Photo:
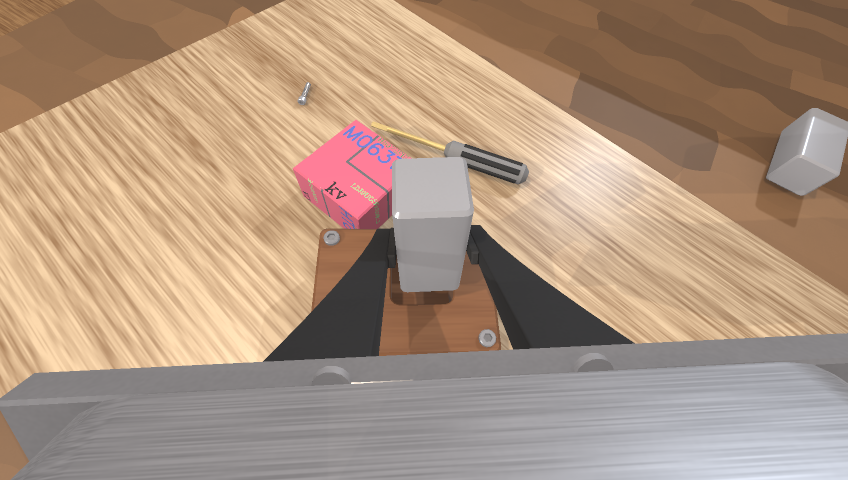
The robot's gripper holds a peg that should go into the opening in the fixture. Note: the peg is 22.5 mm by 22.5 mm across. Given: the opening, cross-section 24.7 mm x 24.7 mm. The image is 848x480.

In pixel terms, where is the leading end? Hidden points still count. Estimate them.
(428, 266)
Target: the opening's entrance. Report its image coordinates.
(421, 274)
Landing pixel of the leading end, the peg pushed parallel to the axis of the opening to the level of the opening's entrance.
(427, 270)
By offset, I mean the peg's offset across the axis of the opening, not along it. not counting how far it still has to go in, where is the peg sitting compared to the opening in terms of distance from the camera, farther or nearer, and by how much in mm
farther, 2.0 mm
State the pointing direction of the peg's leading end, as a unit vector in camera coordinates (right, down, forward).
[0.00, 0.54, 0.84]
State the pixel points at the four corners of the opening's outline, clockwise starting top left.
(391, 246), (450, 247), (453, 303), (390, 304)
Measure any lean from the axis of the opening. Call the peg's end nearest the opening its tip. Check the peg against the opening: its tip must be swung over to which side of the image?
Left
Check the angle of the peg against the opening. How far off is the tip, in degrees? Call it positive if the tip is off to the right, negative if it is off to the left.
+4.3°
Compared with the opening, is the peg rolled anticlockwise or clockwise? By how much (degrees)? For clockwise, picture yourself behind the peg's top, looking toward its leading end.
anticlockwise, 0.9°
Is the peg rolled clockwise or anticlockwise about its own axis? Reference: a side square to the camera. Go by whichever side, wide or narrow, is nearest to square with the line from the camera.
anticlockwise
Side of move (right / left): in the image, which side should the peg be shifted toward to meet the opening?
Left
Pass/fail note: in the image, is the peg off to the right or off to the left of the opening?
Off to the right
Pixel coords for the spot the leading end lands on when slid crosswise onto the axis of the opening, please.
(422, 270)
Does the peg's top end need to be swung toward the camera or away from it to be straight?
The top end needs to be swung toward the camera.
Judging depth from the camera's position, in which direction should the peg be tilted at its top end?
Toward the camera's position
